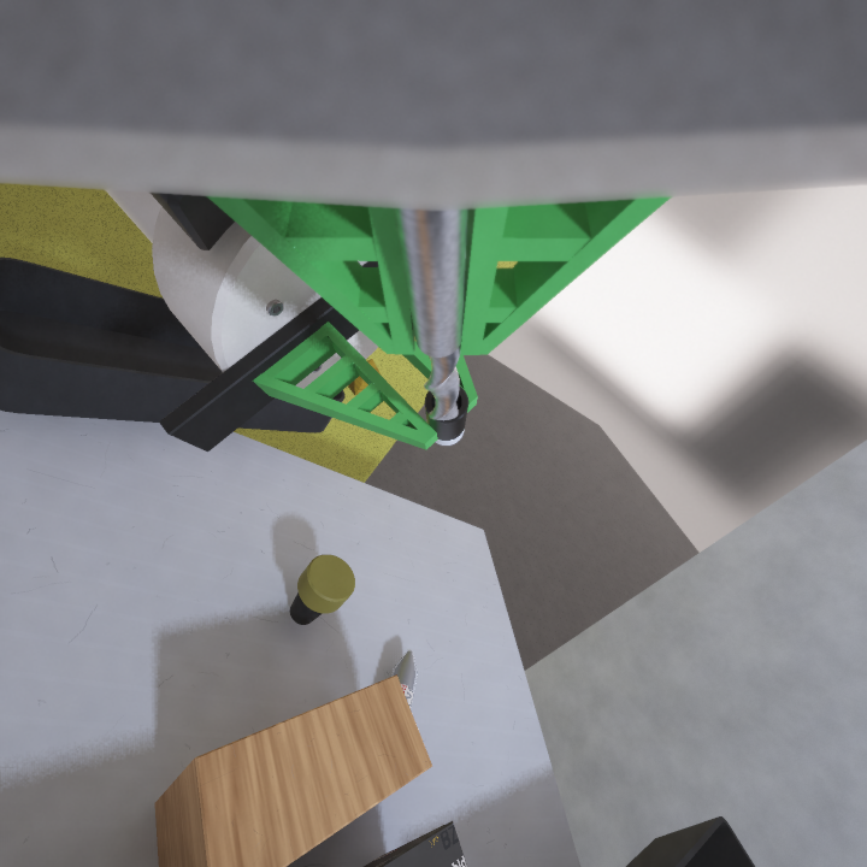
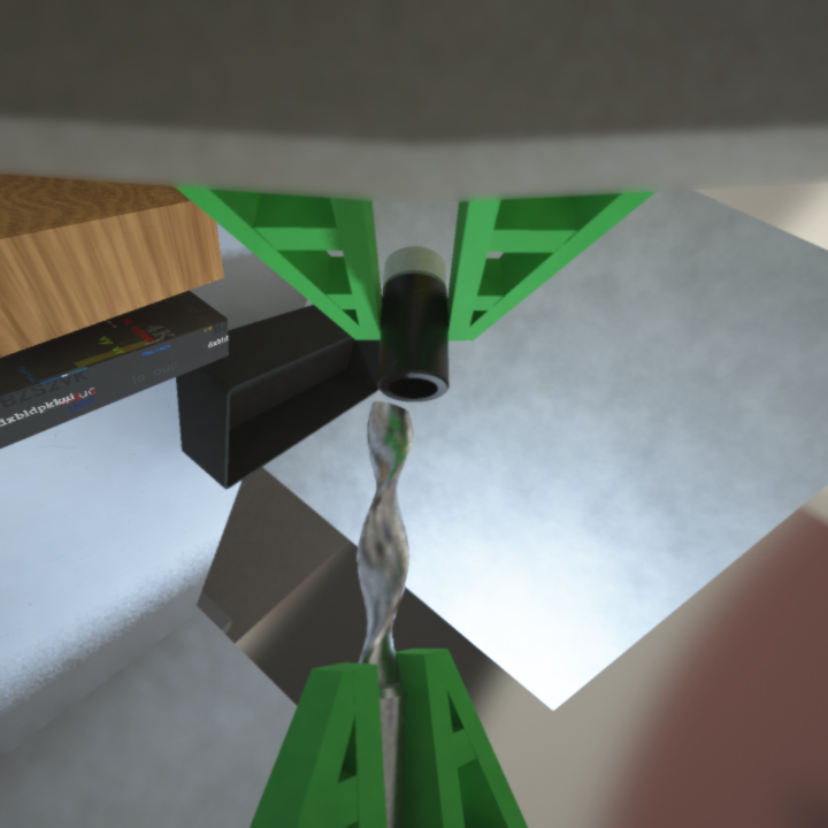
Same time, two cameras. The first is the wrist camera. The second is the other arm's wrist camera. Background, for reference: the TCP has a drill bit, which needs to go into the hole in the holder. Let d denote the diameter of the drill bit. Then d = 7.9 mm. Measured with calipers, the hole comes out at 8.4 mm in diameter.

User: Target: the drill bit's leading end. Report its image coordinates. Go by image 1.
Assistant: [443, 414]
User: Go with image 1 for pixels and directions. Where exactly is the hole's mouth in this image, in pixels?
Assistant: [446, 401]
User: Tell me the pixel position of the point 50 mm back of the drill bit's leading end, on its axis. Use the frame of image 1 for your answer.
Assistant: [436, 304]
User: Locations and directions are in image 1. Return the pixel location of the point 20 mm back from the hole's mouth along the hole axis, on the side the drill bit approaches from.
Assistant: [447, 370]
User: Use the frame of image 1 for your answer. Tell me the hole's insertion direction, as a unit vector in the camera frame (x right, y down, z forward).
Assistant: [0.02, 0.28, 0.96]
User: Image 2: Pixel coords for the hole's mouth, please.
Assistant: [413, 388]
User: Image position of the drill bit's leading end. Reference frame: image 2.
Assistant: [391, 408]
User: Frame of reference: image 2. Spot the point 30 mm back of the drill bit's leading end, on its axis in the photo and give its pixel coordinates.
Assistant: [381, 601]
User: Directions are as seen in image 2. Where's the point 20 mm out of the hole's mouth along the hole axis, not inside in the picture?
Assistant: [411, 510]
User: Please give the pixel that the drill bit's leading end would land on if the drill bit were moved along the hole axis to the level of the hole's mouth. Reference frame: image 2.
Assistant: [391, 395]
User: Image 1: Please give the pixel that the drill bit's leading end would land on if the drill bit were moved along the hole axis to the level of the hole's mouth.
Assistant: [443, 417]
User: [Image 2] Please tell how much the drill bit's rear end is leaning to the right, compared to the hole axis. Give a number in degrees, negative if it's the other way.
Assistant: -1
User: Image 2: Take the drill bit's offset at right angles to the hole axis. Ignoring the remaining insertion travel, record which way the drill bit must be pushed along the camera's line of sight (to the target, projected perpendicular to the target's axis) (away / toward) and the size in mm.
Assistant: Toward, 2.8 mm
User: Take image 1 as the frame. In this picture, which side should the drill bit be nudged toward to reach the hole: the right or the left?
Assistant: It should be nudged toward the right.
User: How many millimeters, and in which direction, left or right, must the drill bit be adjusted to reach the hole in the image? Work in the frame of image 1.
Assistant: 0.8 mm, right
